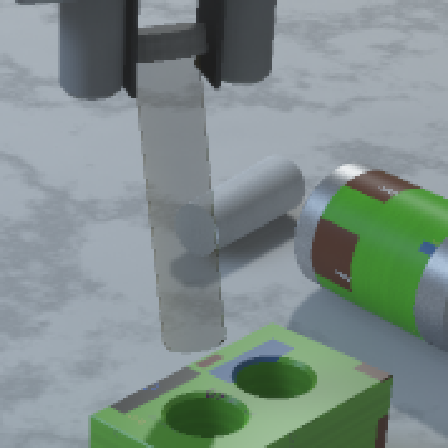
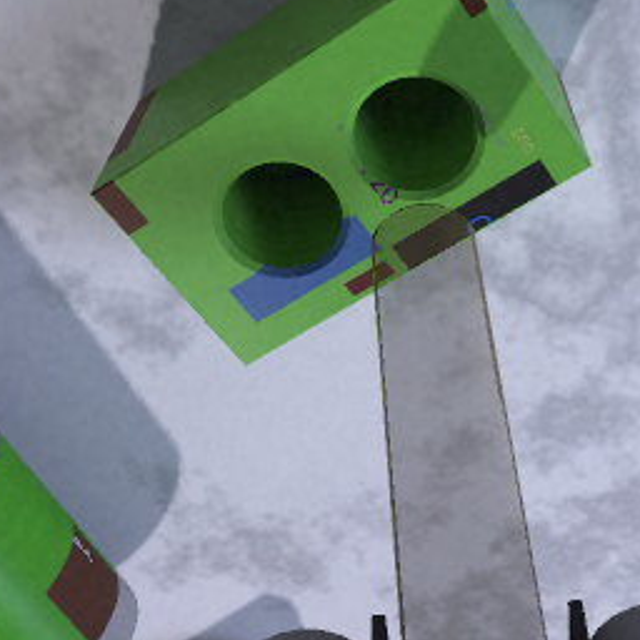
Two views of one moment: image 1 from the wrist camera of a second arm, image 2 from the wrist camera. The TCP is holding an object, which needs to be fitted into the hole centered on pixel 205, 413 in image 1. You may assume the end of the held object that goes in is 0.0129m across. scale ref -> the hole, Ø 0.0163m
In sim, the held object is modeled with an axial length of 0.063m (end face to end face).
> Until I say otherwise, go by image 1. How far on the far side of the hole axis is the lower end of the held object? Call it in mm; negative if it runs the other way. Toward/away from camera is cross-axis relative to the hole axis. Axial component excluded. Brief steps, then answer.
Image 1: leading end at [194, 344], hole at [205, 413]
Image 2: leading end at [422, 238], hole at [415, 138]
Let g be the gap along the axis, d the offset away from image 1's camera, and s the offset to the right in image 1
s ≈ -2.8 mm
In image 1 it looks 14.1 mm out along the axis: 0.86 g + 0.52 d = 14.1
In image 2 it looks 12.3 mm out along the axis: 0.42 g + 0.87 d - 0.26 s = 12.3
Solving: g = 11.8 mm, d = 7.6 mm
Answer: 7.6
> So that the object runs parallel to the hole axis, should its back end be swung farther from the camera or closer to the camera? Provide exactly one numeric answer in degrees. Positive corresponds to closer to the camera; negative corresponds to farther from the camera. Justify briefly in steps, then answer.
If it were straight, the object would be seen about 61° from end-on
It's seen about 74° from end-on
Its back end leans 74 - 61 = 13° farther from the camera, so its leading end points closer to the camera
Answer: 13
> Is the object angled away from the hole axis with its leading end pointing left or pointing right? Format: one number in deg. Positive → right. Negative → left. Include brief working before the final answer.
Leading end at [194, 344]
50 mm back along its center line: [170, 98]
If it were straight, that would be at [202, 111]
The difference has a component of 33.8 px left
At about 5.24 px/mm, that's 33.8 / 5.24 = 6.5 mm
Its back end leans asin(6.5 / 50) = 7° that way, so its leading end points right
Answer: 7
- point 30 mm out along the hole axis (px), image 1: [211, 282]
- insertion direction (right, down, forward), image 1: [0.00, 0.83, 0.55]
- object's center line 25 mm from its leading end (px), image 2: [443, 400]
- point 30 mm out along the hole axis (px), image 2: [419, 257]
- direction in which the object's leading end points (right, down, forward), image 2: [-0.09, -0.66, 0.74]
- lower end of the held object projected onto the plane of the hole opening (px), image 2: [420, 194]
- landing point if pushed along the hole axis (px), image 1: [192, 394]
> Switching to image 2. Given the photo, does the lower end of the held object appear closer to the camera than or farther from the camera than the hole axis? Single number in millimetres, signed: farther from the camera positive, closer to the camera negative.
8.1
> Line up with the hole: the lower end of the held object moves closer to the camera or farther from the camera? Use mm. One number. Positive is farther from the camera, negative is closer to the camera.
-8.1
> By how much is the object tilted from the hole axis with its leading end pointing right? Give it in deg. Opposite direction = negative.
-4
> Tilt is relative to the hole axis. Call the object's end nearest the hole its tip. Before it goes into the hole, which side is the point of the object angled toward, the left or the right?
It's angled toward the left.
